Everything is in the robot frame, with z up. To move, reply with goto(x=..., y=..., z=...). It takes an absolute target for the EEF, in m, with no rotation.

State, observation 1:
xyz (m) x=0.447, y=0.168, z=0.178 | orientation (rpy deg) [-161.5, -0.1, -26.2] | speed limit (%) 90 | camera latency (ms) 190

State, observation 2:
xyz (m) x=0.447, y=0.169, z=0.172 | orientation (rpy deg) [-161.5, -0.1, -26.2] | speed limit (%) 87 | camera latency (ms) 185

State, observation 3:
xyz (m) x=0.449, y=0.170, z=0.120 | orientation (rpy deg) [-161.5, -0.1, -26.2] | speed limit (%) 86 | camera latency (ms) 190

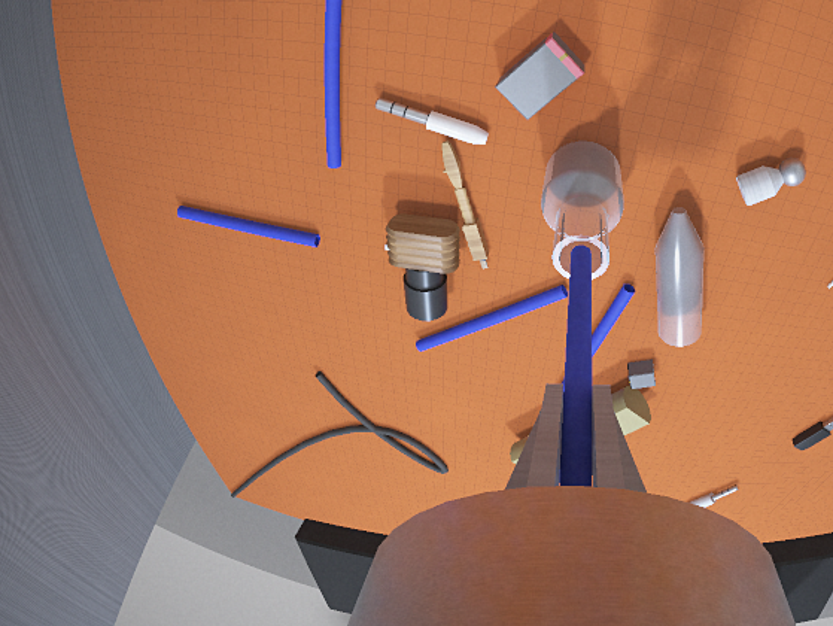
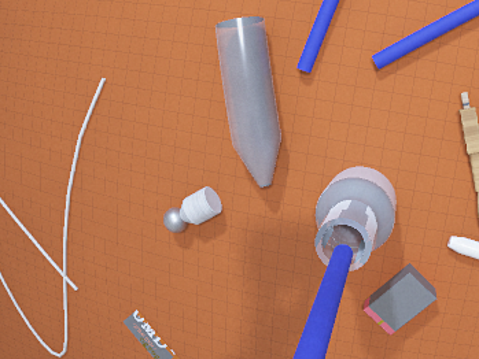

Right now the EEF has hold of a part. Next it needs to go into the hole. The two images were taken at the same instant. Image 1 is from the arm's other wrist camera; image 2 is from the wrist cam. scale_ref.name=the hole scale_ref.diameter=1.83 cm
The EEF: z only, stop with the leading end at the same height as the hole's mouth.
goto(x=0.449, y=0.170, z=0.119)

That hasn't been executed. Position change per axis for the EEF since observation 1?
x=0.002, y=0.002, z=-0.058
